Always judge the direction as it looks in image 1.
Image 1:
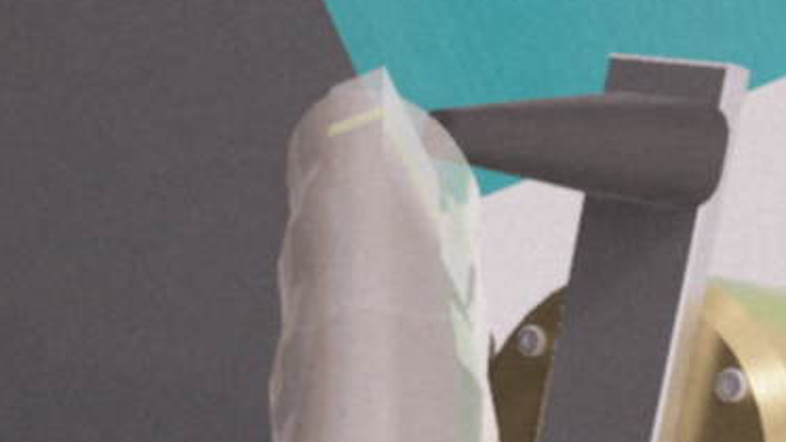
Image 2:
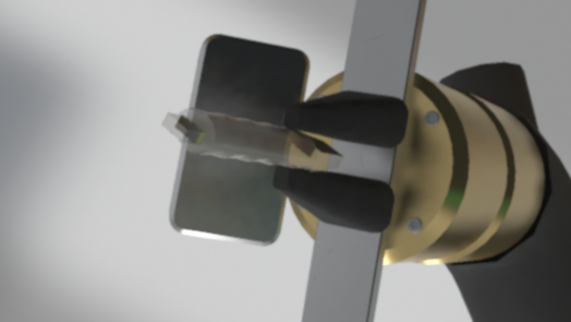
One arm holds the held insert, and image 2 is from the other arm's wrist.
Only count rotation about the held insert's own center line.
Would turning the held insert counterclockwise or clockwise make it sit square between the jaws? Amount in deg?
Clockwise, 23.8°
